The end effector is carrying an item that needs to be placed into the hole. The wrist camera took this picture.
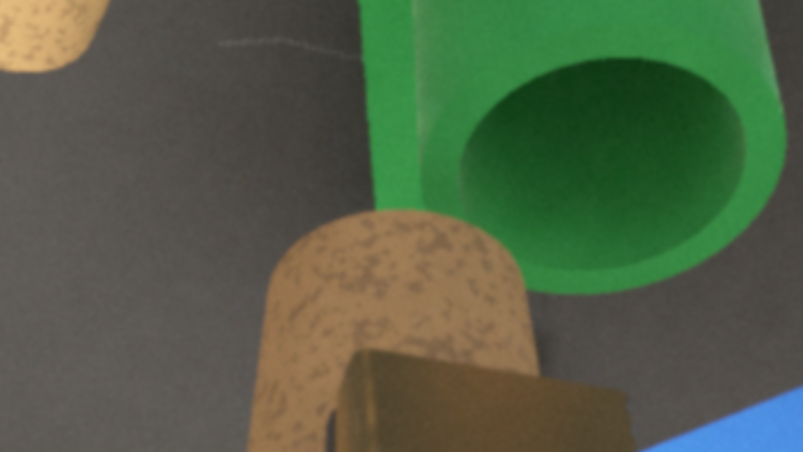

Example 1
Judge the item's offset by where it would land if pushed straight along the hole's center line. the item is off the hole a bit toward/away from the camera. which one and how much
away, 2 mm

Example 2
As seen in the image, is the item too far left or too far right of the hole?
Too far left
